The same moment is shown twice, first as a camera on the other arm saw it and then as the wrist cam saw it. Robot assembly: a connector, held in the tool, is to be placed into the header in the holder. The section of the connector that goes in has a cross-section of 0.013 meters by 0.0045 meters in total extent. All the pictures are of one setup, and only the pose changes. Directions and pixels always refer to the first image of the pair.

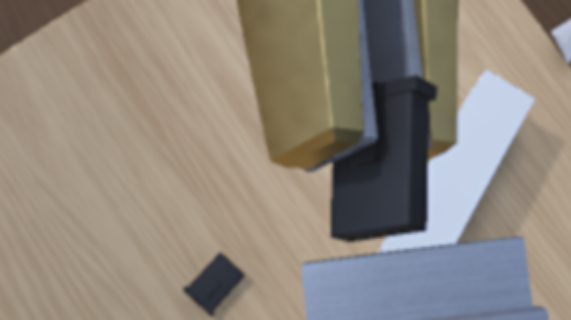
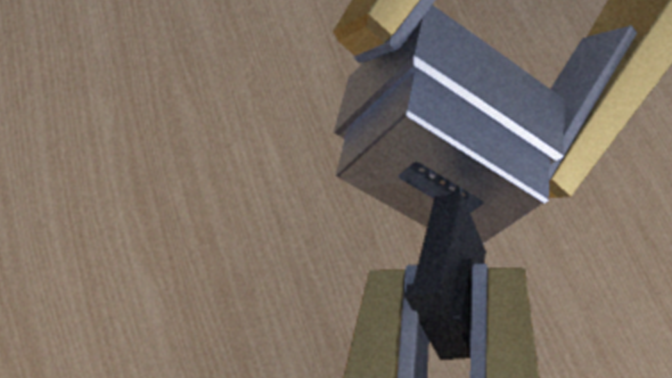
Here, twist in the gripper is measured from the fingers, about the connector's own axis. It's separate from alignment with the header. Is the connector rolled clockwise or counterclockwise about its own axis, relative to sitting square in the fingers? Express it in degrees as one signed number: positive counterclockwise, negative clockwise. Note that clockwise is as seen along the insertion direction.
14
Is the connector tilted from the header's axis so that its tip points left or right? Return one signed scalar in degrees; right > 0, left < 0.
-6

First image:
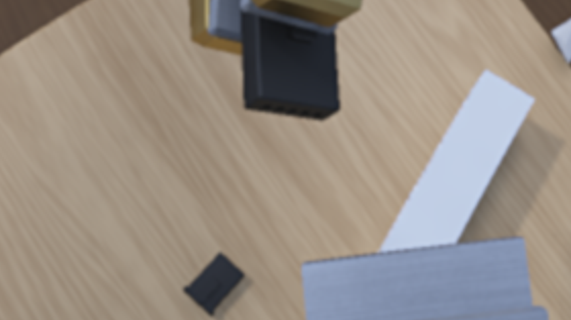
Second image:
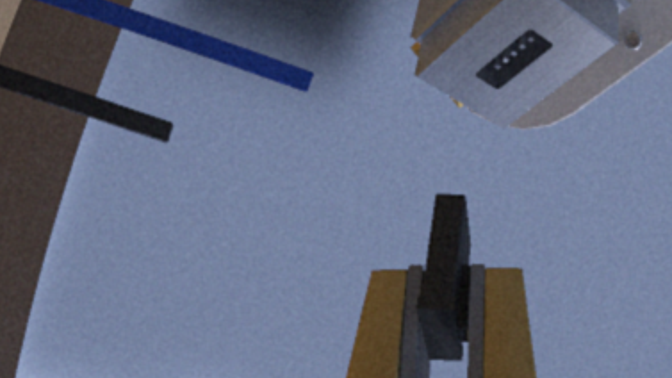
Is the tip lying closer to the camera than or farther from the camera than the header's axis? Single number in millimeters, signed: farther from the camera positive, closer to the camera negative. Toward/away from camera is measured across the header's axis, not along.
-1.3
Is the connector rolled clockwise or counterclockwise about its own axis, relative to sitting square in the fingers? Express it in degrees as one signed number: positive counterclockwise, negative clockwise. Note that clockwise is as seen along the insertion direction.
0
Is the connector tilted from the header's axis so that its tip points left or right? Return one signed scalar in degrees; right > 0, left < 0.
0
